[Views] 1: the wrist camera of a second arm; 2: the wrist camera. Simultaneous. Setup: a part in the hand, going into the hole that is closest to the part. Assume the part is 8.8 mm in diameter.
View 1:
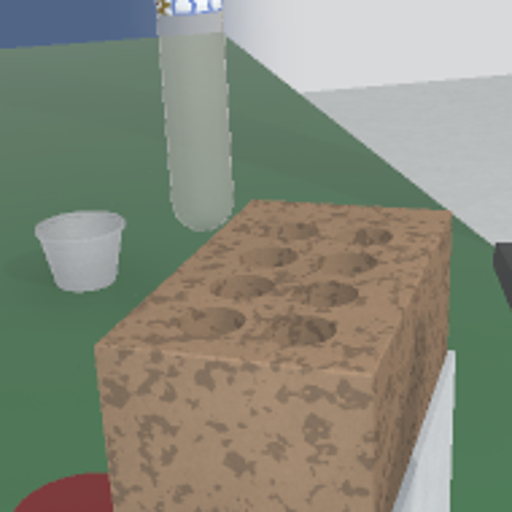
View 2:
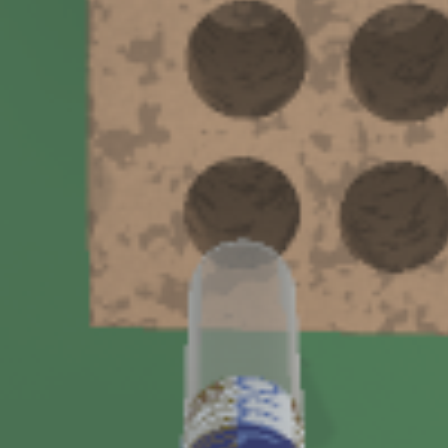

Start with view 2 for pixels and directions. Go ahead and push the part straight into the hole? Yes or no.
Yes. It's lined up and straight, so push it straight in.
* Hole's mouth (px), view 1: [211, 321]
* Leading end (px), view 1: [204, 229]
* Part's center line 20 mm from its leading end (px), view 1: [195, 90]
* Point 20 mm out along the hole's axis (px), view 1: [202, 192]
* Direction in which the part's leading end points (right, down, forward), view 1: [0.05, 0.92, 0.39]
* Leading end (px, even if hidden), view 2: [242, 274]
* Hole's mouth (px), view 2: [242, 213]
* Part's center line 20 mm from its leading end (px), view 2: [243, 372]
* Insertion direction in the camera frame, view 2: [0.00, -0.52, 0.85]
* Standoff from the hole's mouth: 0.014 m
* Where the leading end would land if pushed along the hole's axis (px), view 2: [241, 213]
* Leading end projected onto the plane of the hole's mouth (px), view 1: [210, 321]
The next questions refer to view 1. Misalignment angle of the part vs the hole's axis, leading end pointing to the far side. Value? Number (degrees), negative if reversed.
0
